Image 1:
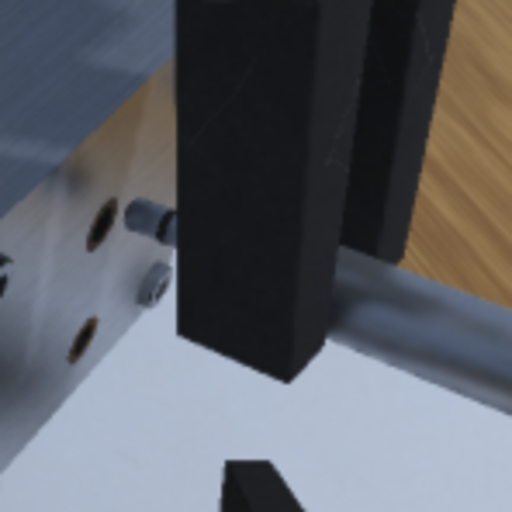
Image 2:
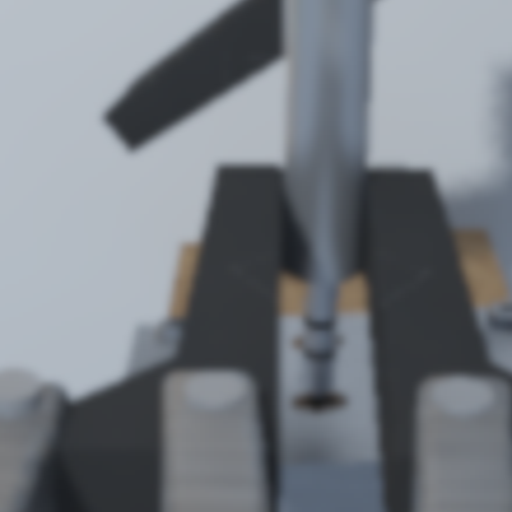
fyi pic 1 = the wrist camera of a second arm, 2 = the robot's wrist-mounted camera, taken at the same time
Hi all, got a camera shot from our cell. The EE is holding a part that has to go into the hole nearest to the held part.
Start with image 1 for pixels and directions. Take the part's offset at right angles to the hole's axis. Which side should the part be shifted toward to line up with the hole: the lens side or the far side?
the far side
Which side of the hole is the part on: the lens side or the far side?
the lens side
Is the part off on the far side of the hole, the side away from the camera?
No
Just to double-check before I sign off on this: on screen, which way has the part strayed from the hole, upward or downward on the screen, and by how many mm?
Upward, 2 mm
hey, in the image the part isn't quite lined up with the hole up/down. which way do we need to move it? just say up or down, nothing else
down
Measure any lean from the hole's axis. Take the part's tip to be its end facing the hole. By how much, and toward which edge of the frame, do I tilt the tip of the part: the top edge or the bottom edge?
4° toward the top edge
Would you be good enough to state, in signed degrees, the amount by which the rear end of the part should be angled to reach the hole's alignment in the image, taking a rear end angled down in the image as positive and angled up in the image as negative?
+4°
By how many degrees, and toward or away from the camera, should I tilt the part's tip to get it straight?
10 degrees, toward the camera.
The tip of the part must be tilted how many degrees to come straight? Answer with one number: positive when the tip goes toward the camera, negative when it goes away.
+10°
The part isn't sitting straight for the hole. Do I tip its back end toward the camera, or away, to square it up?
Away
